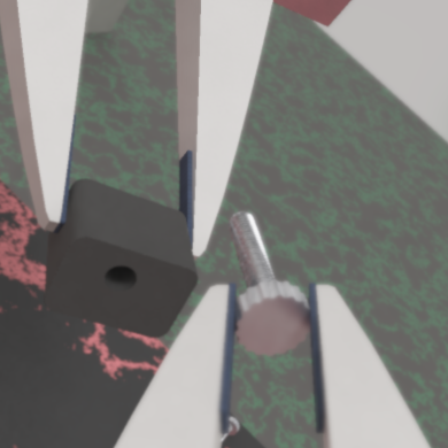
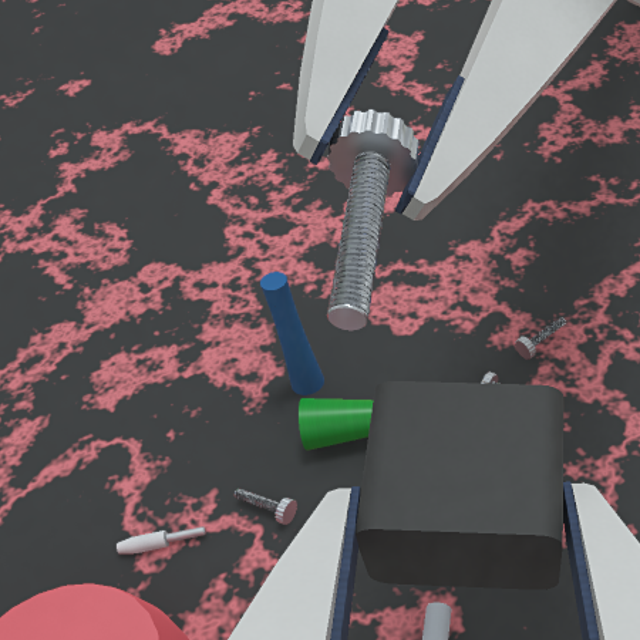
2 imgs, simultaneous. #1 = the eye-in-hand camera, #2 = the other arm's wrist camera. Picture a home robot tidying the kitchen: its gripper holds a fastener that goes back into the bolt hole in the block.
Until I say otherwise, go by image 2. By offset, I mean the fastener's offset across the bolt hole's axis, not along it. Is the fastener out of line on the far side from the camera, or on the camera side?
On the camera side, 17 mm.
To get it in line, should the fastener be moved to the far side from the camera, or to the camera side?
To the far side from the camera, 17 mm.
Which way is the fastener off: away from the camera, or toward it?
toward
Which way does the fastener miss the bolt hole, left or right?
left
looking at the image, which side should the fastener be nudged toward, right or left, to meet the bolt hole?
right
